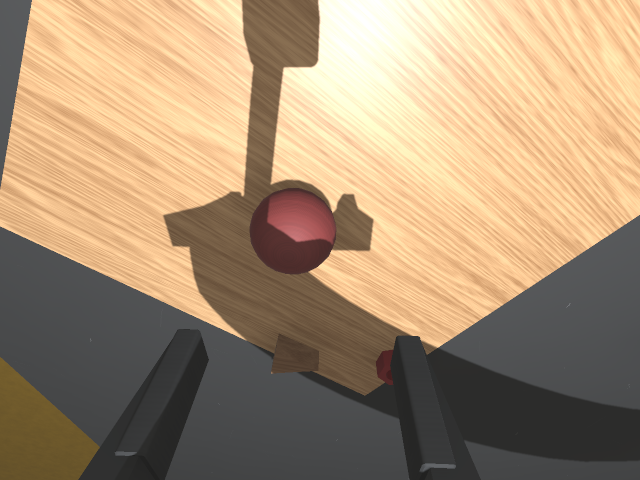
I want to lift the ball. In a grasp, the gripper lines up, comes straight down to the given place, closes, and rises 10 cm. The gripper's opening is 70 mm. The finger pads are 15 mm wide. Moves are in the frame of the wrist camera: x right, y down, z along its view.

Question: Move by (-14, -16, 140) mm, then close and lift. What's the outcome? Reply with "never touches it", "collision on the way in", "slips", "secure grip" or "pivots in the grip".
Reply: slips

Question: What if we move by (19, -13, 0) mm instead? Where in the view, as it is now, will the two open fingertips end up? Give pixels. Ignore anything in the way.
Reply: (255, 311) and (444, 316)

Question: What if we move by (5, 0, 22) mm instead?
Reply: (233, 329) and (392, 333)

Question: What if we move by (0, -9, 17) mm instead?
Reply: (219, 311) and (383, 316)

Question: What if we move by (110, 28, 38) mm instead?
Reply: (454, 375) and (598, 380)

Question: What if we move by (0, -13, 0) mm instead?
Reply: (205, 311) and (392, 316)
